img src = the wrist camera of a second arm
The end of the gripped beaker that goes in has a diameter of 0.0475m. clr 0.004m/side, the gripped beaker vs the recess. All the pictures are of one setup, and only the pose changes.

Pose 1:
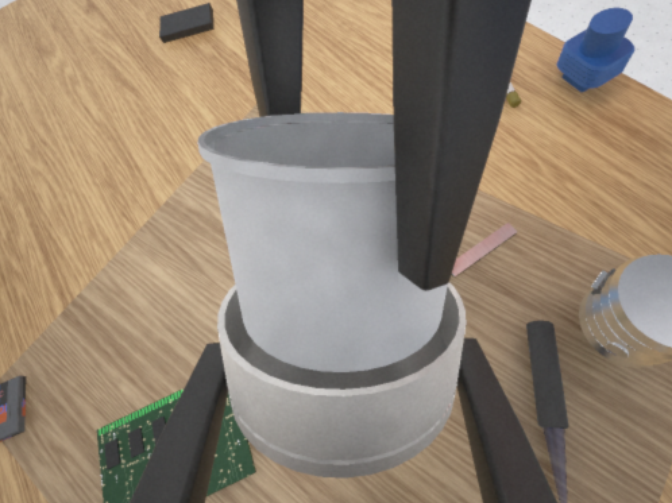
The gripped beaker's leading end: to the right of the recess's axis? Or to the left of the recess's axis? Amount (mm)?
0.0 mm

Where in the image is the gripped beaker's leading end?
(343, 299)

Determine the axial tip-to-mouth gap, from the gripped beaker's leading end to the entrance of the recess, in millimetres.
0.2

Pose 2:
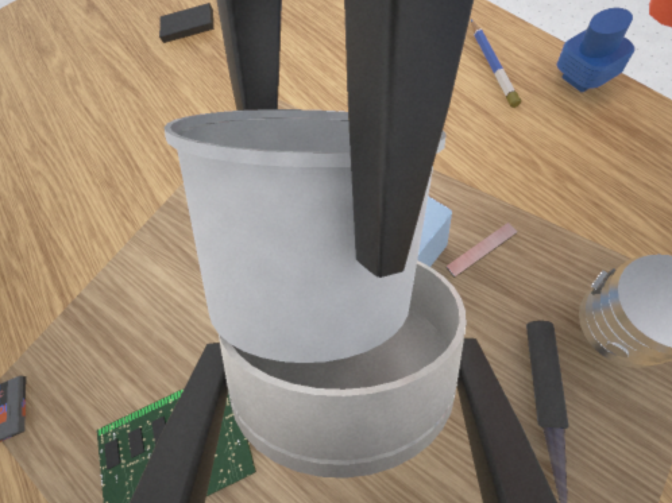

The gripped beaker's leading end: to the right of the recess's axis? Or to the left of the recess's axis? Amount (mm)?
7.5 mm left

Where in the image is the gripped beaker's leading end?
(312, 294)

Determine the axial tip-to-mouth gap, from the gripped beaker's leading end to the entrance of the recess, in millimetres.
1.2
